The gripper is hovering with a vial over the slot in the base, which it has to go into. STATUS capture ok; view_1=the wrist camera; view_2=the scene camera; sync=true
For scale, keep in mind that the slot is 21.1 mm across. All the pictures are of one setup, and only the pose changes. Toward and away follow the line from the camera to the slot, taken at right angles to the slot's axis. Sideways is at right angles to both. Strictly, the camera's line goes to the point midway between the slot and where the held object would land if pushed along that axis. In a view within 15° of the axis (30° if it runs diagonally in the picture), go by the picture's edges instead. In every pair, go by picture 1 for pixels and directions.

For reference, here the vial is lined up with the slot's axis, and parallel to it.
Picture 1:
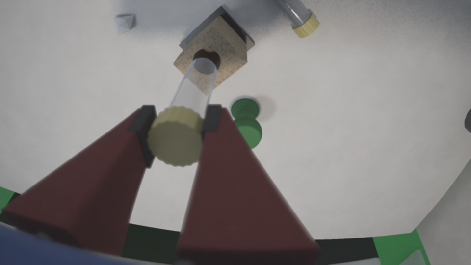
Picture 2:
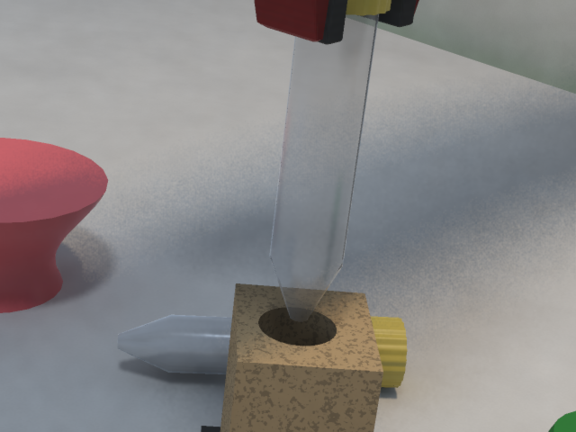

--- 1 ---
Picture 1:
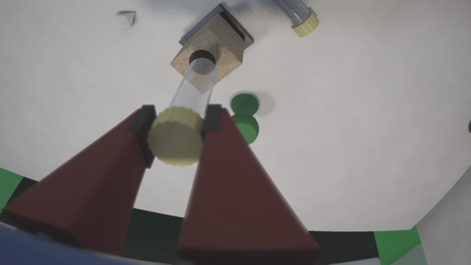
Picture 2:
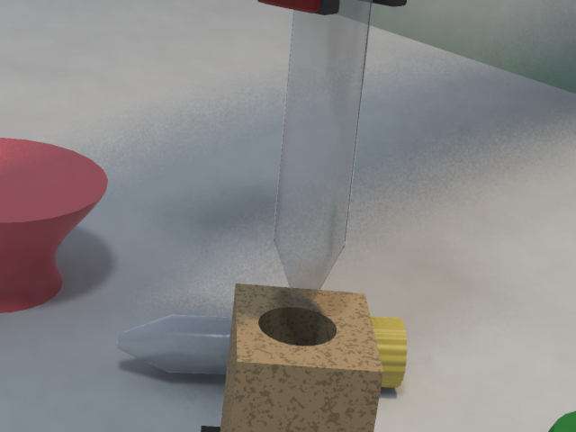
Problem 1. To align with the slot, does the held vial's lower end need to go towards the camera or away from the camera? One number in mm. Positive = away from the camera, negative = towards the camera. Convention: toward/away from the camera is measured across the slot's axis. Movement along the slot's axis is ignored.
3.7
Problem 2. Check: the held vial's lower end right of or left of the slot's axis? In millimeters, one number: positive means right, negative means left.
2.8
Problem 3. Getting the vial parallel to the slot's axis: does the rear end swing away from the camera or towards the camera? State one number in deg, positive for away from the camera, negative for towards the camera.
4.9
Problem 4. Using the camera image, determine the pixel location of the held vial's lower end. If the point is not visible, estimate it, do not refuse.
[206, 62]

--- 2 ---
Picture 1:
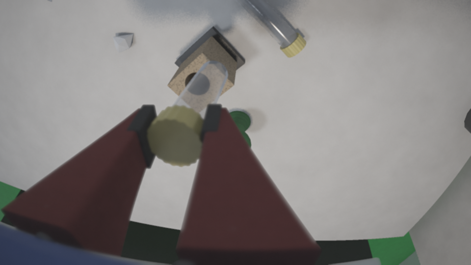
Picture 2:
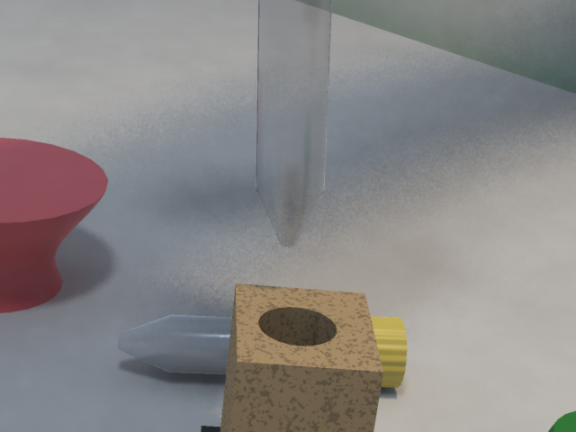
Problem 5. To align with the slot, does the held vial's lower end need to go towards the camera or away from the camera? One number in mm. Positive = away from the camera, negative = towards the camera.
26.1
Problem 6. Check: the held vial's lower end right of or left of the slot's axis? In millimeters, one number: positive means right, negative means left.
10.5
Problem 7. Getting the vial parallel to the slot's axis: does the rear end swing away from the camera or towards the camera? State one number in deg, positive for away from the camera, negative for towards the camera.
1.0
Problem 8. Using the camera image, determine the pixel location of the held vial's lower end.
[218, 66]
